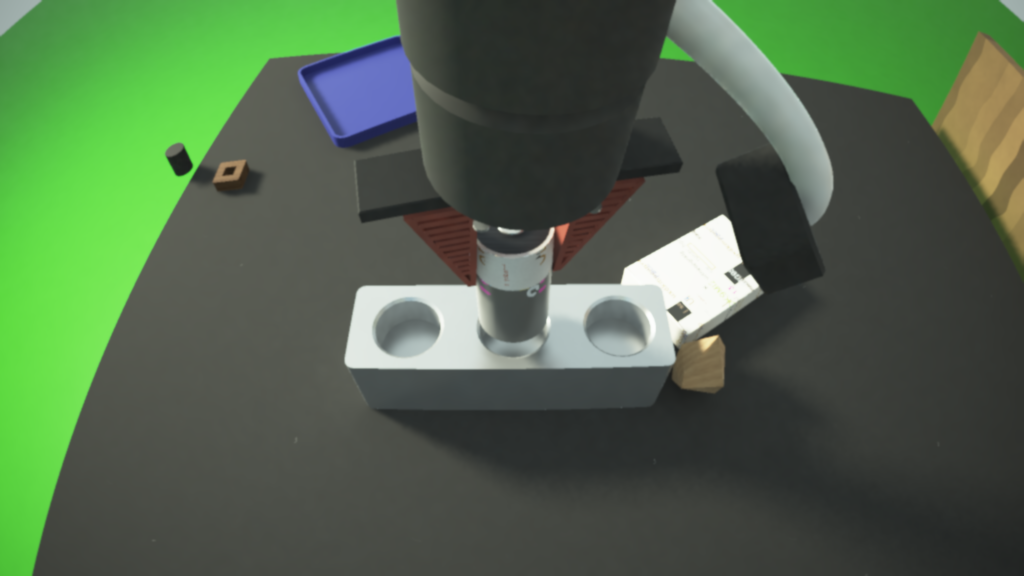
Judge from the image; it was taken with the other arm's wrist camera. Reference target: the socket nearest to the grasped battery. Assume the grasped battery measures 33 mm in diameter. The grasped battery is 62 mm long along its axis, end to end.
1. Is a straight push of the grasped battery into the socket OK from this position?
Yes. It's lined up and straight, so push it straight in.
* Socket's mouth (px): x=513, y=326
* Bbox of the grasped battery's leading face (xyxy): [478, 285, 548, 343]
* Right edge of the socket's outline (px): x=547, y=326
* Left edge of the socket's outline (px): x=479, y=326
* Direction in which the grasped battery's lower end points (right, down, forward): [0.00, 0.60, 0.80]
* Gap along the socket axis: 11.3 mm
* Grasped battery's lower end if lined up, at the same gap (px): x=513, y=313
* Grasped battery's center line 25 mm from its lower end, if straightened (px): x=513, y=281
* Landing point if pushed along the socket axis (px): x=513, y=326
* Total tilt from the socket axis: 0°
